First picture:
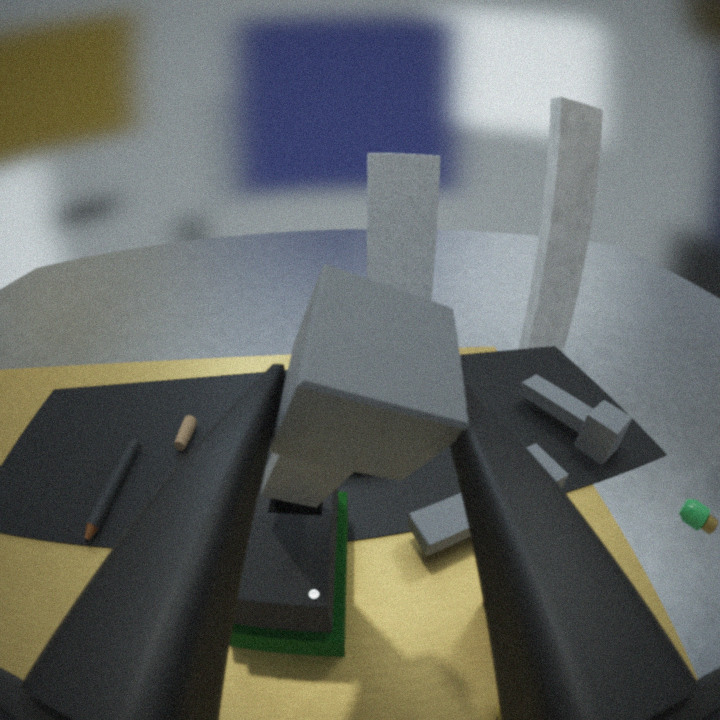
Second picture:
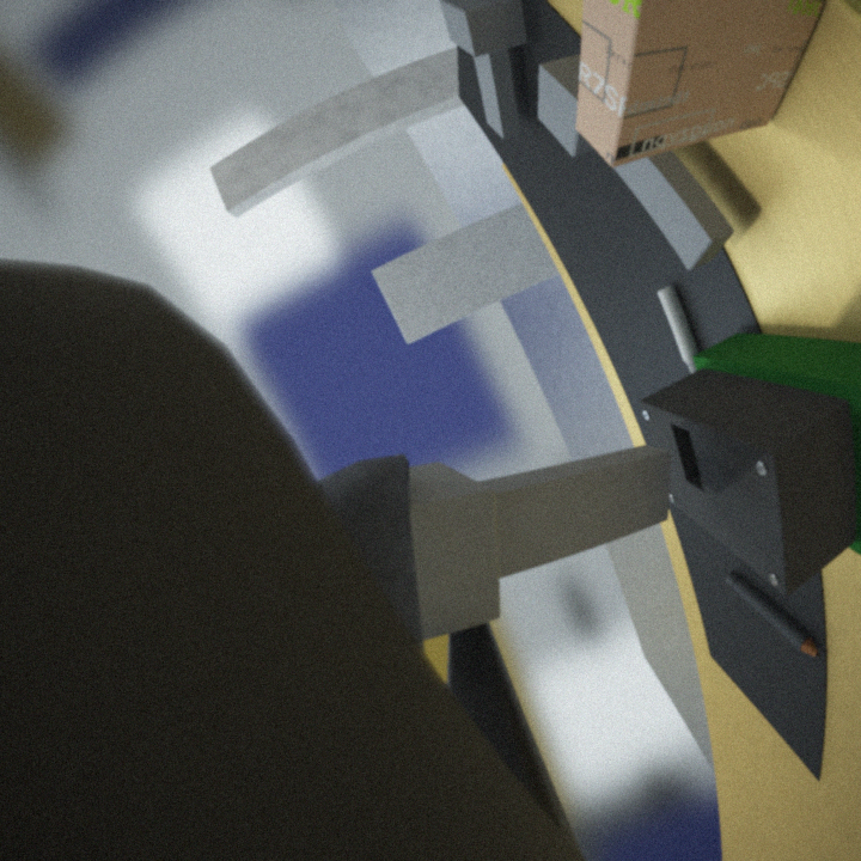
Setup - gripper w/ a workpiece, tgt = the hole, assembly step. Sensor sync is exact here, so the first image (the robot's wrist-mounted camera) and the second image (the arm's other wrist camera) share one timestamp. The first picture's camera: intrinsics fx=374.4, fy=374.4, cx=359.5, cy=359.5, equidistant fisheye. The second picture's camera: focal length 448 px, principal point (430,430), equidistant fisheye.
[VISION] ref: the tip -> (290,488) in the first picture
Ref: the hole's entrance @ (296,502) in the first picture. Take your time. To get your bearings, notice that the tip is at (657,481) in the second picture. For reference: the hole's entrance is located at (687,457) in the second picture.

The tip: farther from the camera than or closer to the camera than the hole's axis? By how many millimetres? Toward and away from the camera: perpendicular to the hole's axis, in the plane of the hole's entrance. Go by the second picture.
4 mm closer
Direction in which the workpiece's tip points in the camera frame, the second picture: [0.94, -0.14, 0.32]
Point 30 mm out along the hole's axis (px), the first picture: (288,462)
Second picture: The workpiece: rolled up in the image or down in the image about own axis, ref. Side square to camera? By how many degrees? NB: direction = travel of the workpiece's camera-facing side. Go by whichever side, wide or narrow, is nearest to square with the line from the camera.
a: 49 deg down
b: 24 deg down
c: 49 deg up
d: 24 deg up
b
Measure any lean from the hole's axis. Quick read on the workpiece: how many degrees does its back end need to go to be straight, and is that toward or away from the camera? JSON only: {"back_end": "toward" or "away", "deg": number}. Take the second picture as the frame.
{"back_end": "away", "deg": 28}
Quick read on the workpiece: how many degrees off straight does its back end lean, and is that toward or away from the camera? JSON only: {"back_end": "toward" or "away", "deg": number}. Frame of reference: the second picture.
{"back_end": "toward", "deg": 28}
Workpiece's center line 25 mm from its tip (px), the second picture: (610,496)
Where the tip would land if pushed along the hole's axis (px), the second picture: (693,461)
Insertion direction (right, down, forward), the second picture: [0.90, -0.43, -0.10]
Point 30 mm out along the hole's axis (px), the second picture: (624,492)
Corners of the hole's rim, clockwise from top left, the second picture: (670,422), (689,431), (704,492), (686,480)
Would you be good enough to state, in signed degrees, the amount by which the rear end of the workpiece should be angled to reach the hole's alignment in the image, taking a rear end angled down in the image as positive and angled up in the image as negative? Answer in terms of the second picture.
+8°
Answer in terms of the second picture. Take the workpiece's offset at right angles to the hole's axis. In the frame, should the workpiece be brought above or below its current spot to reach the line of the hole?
Above
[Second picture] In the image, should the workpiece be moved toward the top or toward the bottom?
Top
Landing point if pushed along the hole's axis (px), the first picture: (294,510)
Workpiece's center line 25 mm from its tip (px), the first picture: (302,471)
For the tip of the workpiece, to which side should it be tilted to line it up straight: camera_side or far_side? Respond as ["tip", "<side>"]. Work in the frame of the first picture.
["tip", "camera_side"]
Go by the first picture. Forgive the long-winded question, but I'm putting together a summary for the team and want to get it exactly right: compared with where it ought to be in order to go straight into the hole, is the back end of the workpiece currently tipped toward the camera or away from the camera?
Toward
